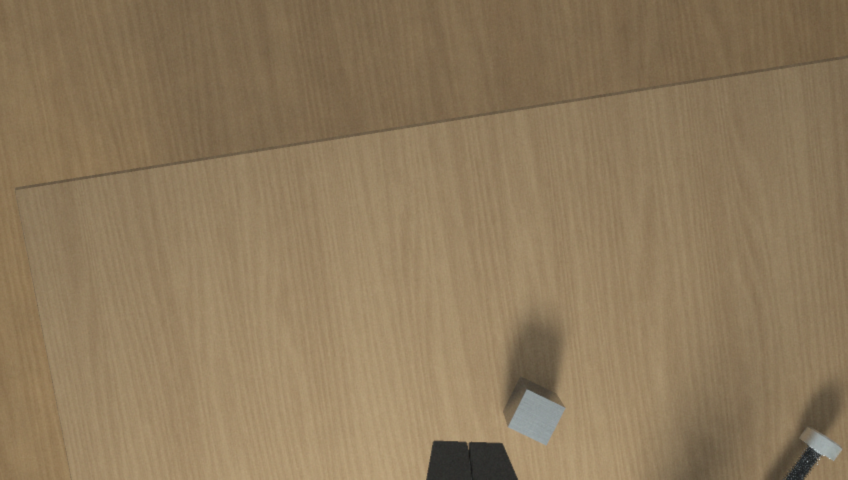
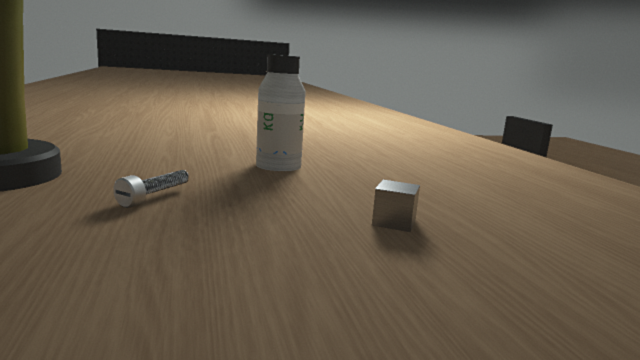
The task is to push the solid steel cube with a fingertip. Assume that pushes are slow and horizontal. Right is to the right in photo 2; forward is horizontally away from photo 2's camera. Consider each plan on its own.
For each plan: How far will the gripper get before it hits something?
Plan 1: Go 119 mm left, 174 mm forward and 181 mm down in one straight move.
About 255 mm
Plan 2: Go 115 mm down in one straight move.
All the way
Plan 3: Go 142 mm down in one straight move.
All the way
